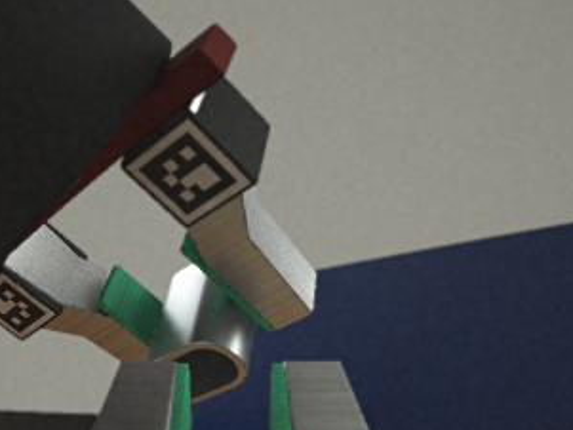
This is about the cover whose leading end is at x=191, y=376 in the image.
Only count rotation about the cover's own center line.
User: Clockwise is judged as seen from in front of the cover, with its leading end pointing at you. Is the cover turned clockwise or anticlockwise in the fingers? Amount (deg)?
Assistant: 0°
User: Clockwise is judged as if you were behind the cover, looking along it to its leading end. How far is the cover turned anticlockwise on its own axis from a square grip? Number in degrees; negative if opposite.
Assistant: 0
